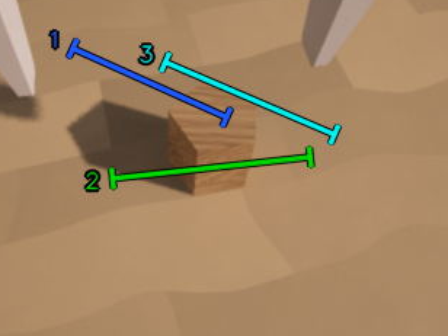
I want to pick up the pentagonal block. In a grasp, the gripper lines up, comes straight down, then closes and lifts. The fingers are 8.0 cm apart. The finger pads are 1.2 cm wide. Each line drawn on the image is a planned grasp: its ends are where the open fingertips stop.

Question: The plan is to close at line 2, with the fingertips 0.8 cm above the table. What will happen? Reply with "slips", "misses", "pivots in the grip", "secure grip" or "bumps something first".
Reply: secure grip
